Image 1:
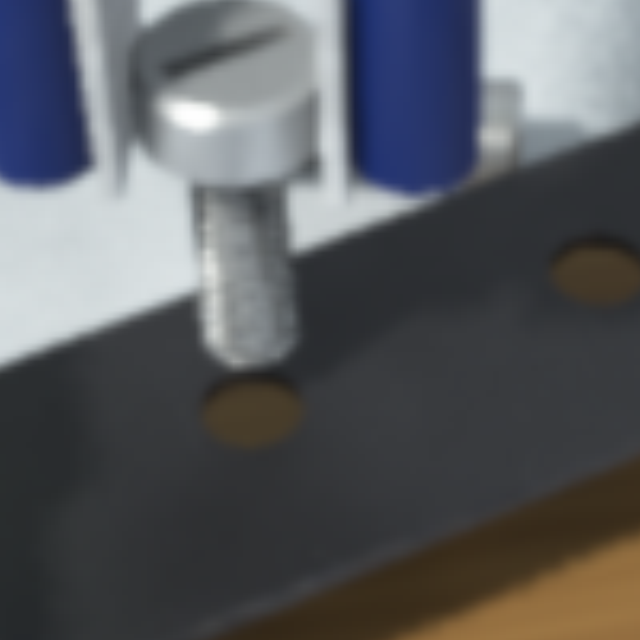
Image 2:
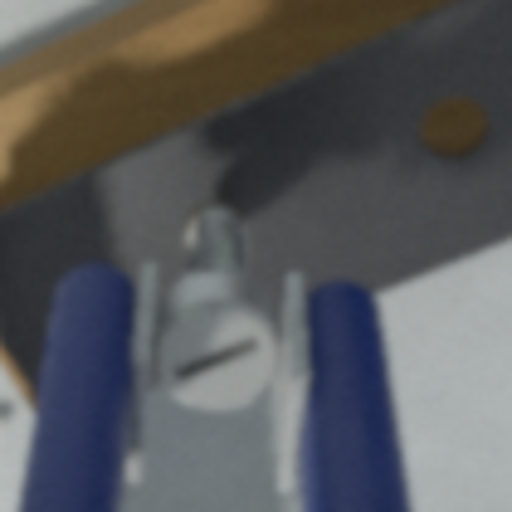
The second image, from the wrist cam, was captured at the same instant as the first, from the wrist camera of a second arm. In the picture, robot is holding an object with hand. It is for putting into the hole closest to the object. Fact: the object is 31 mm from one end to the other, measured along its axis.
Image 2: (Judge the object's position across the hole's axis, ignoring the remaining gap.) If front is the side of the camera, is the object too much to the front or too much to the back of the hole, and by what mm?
Too much to the front, 3 mm.
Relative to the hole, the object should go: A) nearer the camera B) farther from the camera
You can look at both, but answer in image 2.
B
